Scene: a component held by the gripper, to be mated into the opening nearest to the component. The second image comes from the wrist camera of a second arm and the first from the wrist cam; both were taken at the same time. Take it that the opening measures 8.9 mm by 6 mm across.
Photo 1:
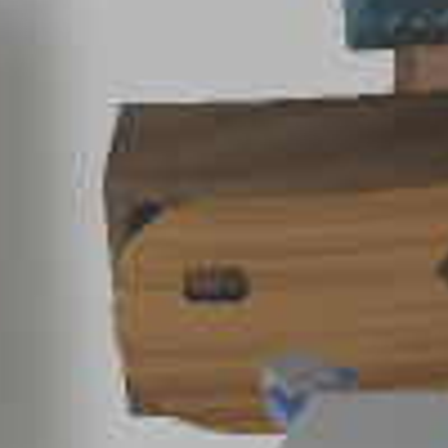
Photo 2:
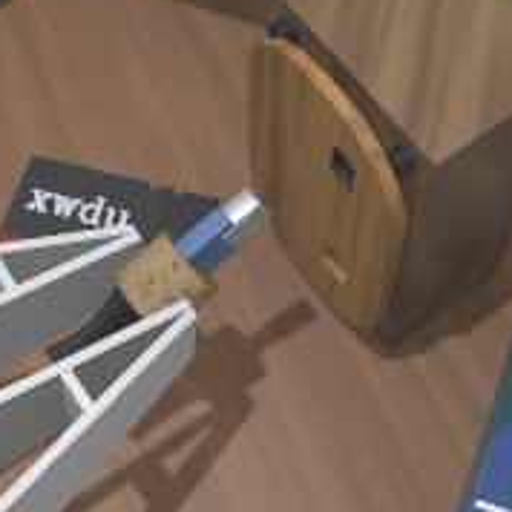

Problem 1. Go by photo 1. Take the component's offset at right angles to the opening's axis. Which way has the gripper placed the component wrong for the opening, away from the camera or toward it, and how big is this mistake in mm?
Away from the camera, 7.1 mm.

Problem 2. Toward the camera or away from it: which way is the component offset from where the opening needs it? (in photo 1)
Away

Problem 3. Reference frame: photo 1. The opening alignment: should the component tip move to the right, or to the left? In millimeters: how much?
left, 9.0 mm

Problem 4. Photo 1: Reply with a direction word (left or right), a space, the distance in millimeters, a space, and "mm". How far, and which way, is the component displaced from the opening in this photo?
right 9.0 mm
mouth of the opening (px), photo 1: (215, 284)
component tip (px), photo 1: (288, 368)
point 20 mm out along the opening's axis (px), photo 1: (216, 364)
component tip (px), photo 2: (260, 200)
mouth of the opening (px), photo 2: (342, 169)
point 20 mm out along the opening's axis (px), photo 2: (241, 233)
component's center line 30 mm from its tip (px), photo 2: (129, 315)
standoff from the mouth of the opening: 11.6 mm
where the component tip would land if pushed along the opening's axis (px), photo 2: (315, 166)
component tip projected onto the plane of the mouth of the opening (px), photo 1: (283, 323)

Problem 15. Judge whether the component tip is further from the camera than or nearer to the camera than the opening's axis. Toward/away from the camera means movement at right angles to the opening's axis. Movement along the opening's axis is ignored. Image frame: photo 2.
further
